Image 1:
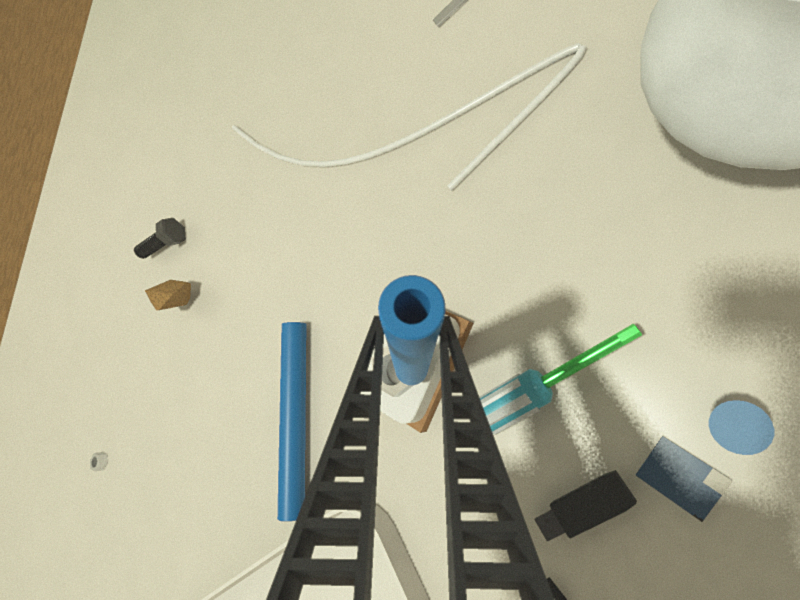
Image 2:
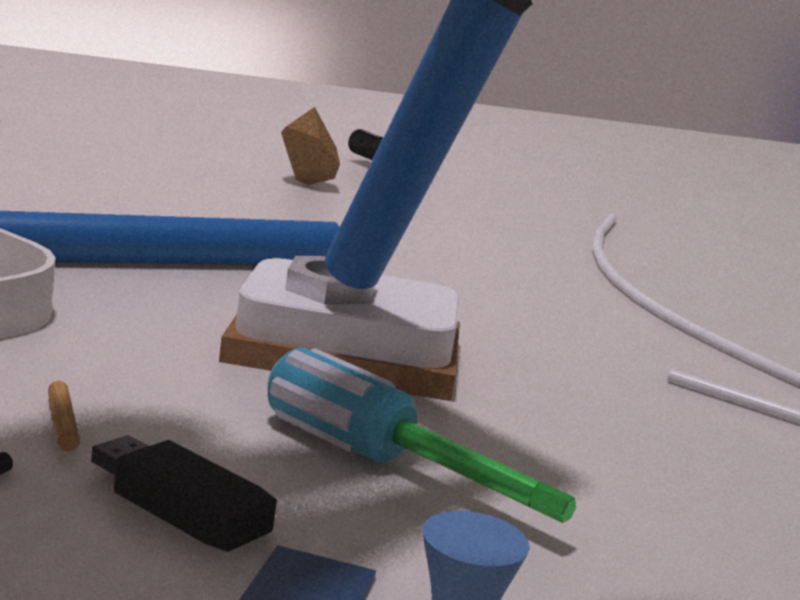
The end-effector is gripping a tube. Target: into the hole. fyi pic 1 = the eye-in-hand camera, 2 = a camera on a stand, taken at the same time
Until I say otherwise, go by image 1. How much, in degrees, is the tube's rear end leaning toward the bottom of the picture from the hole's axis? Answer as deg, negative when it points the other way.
-7

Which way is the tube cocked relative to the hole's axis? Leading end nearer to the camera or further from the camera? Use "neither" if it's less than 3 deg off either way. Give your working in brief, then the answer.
Leading end at (411, 369)
50 mm back along its center line: (411, 355)
If it were straight, that would be at (362, 364)
The difference has a component of 41.1 px nearer to the camera
At about 1.78 px/mm, that's 41.1 / 1.78 = 23.1 mm
Its rear end leans asin(23.1 / 50) = 28° that way, so its leading end points further from the camera
Final answer: further

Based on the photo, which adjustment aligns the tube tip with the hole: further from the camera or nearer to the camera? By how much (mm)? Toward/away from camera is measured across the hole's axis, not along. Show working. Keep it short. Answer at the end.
Image 1: leading end at (411, 369), hole at (391, 369)
Image 2: leading end at (352, 267), hole at (333, 269)
Let g be the gap along the axis, d the offset away from image 1's camera, and s the offset downward in image 1
s ≈ -1.2 mm
In image 1 it looks -11.5 mm out along the axis: 0.51 g + 0.86 d = -11.5
In image 2 it looks 1.3 mm out along the axis: 0.96 g + 0.27 d - 0.08 s = 1.3
Solving: g = 6.0 mm, d = -16.9 mm
Final answer: further, 16.9 mm

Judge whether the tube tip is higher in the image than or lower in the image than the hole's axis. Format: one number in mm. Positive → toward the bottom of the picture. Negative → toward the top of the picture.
-1.2

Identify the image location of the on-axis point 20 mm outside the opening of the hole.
(373, 368)

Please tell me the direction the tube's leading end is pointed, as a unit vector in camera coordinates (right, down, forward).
[0.02, 0.27, 0.96]

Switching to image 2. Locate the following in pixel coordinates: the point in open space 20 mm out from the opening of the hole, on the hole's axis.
(341, 211)

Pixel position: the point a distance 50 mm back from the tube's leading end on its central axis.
(412, 150)

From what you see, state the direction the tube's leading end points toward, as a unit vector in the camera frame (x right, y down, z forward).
[-0.38, 0.67, 0.64]

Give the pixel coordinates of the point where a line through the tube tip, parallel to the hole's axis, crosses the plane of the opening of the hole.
(350, 285)

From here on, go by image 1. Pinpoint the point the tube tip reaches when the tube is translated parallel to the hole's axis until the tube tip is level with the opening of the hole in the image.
(416, 369)

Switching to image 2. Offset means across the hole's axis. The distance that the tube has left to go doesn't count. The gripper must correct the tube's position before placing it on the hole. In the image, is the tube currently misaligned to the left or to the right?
To the right

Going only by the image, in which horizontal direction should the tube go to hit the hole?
Leftward
